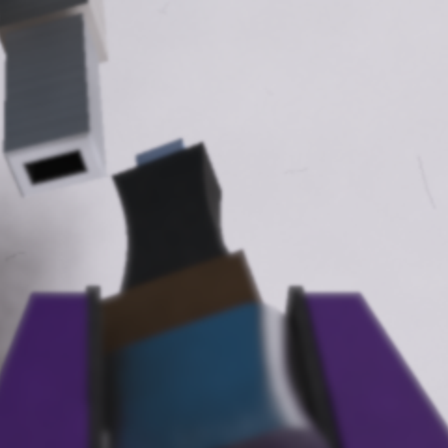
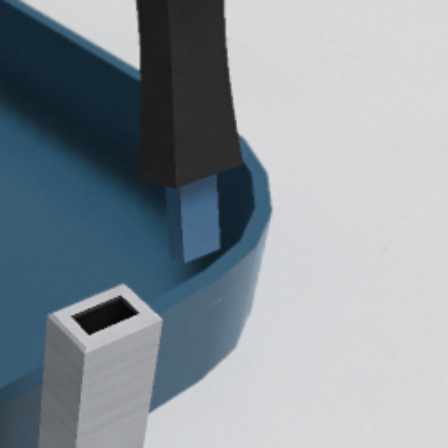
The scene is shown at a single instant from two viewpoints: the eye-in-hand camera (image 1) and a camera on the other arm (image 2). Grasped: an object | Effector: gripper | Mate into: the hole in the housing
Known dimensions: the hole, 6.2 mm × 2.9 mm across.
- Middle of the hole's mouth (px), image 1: (55, 167)
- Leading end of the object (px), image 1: (161, 154)
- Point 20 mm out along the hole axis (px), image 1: (58, 295)
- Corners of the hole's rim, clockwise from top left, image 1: (25, 164), (78, 151), (85, 170), (33, 183)
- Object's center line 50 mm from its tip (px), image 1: (198, 377)
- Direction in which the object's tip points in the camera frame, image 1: [0.01, -0.38, 0.93]
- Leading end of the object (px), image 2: (195, 253)
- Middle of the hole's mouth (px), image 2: (105, 314)
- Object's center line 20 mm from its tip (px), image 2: (184, 72)
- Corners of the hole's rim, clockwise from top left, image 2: (73, 316), (120, 297), (136, 312), (89, 333)
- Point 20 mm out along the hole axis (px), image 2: (122, 159)
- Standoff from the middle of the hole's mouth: 3 mm
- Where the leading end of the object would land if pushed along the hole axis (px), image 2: (191, 274)
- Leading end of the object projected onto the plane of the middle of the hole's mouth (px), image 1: (159, 138)
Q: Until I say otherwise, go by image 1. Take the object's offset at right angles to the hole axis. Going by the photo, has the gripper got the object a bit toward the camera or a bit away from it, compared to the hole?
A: A bit toward the camera, 3 mm.
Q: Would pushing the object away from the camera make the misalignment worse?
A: No
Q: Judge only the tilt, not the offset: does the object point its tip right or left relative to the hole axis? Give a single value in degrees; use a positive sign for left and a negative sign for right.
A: -1
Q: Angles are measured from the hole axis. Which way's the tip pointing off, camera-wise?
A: Away from the camera.
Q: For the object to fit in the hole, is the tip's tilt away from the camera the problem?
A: Yes
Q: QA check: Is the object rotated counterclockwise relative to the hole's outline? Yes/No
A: Yes
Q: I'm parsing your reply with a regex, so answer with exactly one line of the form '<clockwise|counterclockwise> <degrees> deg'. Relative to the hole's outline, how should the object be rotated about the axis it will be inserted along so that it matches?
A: clockwise 5 deg
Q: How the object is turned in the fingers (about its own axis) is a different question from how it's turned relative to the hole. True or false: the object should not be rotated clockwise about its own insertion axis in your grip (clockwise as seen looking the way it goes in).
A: False
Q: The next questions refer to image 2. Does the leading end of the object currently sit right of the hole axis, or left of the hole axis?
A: Right
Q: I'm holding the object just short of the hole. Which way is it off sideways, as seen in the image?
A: Right.
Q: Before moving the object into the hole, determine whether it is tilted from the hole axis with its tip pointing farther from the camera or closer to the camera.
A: Closer
